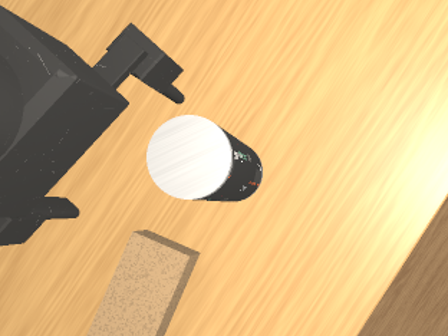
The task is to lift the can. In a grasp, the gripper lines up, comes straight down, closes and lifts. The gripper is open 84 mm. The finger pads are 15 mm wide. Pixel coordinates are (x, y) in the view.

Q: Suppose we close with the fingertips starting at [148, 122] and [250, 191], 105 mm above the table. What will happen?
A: It's held firmly, and lifts cleanly.
